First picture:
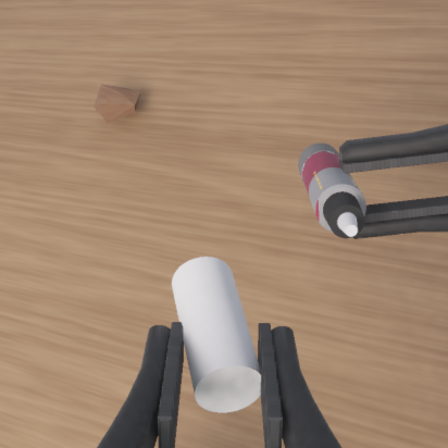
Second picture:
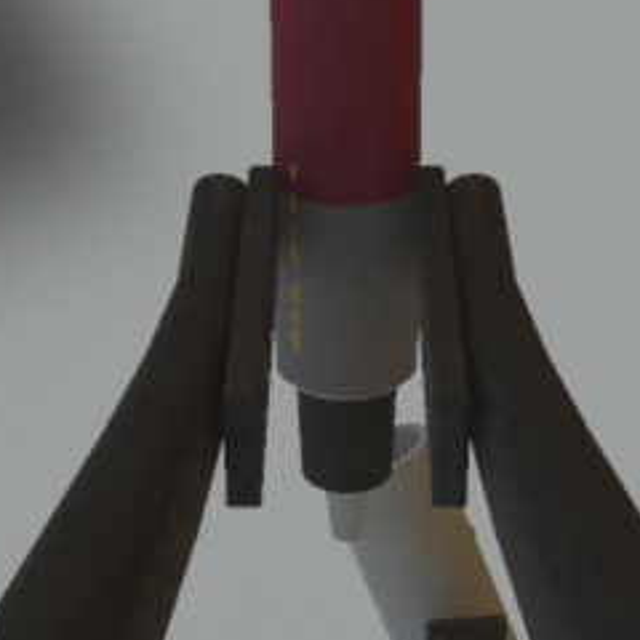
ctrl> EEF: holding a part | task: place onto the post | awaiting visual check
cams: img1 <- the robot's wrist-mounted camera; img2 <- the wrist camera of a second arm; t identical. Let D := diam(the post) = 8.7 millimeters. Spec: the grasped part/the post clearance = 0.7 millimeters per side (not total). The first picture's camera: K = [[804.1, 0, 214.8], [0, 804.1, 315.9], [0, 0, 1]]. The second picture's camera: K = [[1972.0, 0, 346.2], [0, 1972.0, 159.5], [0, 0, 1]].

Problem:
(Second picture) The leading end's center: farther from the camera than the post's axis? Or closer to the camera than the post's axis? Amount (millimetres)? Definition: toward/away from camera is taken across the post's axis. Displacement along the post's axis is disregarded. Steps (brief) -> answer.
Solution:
The second picture: leading end at (374, 452), post at (346, 533)
The first picture: leading end at (202, 279), post at (351, 230)
Let g be the gap along the axis, d the offset away from the second picture's camera, and s the offset to the right in the second picture
s ≈ 2.7 mm
In the second picture it looks -8.4 mm out along the axis: 0.83 g - 0.55 d + 0.01 s = -8.4
In the first picture it looks -31.8 mm across the axis (right is positive): -0.94 d - 0.34 s = -31.8
Solving: g = 11.6 mm, d = 32.9 mm
Answer: farther, 32.9 mm

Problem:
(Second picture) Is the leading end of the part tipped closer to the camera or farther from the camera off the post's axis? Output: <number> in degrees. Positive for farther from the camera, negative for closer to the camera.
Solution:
8

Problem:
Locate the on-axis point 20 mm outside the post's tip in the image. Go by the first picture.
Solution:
(366, 261)

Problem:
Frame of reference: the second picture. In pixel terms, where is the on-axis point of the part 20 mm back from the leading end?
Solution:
(442, 613)

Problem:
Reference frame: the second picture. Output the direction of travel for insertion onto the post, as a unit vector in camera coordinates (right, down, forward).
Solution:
[0.00, -0.92, -0.39]

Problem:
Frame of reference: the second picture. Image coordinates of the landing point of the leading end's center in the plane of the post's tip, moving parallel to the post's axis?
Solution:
(375, 354)

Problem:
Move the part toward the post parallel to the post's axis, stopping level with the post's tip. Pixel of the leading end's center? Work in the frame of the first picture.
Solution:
(203, 260)
